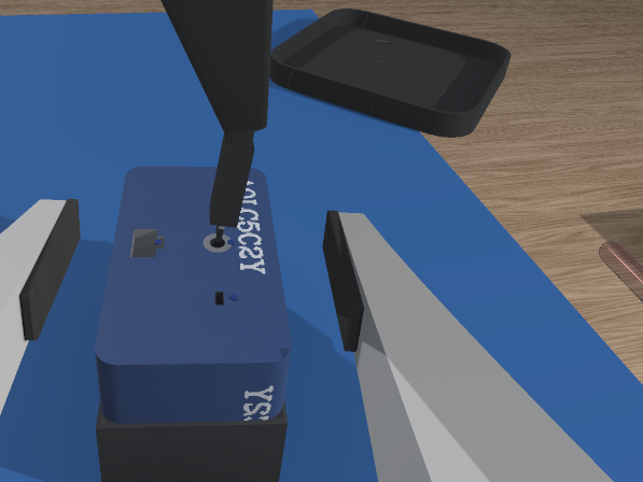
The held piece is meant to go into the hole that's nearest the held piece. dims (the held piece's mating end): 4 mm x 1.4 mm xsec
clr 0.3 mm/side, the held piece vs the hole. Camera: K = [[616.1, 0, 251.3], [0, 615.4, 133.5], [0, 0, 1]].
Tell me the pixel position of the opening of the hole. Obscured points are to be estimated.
(219, 298)
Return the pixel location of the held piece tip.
(217, 238)
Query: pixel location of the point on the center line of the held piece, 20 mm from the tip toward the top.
(232, 173)
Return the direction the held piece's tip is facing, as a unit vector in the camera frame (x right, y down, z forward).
[-0.20, 0.87, 0.46]
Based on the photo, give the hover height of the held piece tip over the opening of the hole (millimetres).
20.5
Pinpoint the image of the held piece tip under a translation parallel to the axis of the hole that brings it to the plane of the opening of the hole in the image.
(215, 296)
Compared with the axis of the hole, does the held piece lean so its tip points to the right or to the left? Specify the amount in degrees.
8° left
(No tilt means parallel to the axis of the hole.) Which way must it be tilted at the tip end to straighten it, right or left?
right
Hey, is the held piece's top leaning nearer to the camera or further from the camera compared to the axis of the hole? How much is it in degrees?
3° further
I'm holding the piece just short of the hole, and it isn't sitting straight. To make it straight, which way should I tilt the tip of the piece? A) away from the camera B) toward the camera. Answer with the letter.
A
